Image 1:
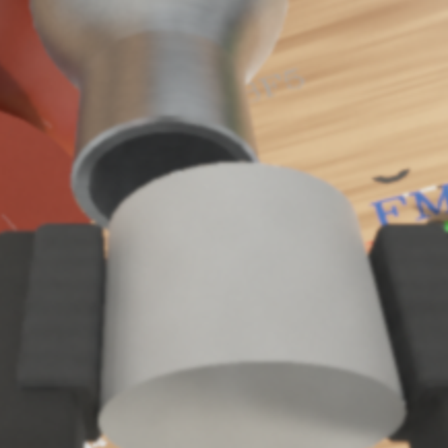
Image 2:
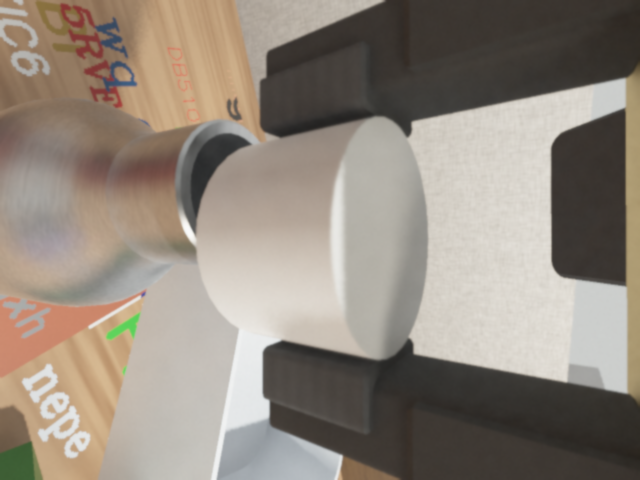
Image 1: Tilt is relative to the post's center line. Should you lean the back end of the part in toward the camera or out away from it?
toward
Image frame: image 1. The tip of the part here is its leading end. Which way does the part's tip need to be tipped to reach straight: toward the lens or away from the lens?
Away from the lens, by 6°.
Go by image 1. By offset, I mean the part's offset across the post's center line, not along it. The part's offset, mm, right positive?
7.9 mm
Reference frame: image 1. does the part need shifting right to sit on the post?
no
